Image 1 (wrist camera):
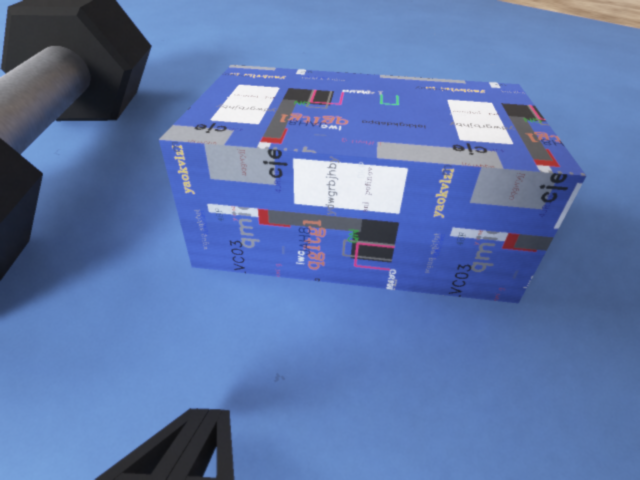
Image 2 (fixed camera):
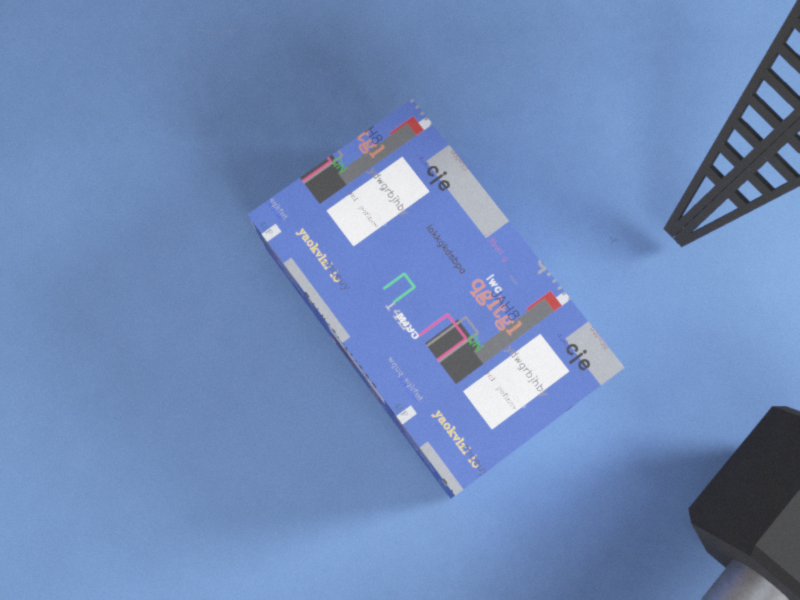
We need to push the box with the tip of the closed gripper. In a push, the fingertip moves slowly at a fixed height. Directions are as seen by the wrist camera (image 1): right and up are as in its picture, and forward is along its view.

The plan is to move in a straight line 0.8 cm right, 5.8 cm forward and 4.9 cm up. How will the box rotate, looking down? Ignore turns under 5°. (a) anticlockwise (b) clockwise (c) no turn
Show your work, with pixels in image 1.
The push goes from (209, 420) to (272, 221).
In image 1, it goes mostly up.
The center of mass is at (361, 172). Projected to the push's height, it's at (356, 213).
The push's line passes left of the center of mass.
Pushing up, left of the center of mass, turns it clockwise.
Answer: b

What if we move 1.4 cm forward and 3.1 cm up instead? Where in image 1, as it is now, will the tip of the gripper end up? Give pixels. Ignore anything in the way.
(224, 280)
